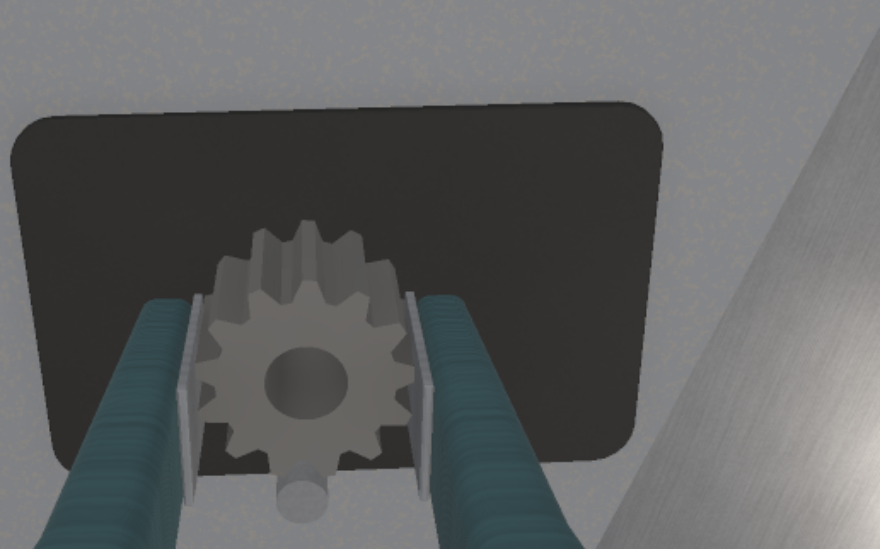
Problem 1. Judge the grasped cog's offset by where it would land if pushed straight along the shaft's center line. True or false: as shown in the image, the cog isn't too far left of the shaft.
True

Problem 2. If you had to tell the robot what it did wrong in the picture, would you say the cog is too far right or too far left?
I'd say it's too far right.

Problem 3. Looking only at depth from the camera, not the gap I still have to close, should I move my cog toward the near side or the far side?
Toward the far side.

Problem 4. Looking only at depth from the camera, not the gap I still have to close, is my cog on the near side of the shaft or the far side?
It's on the near side.
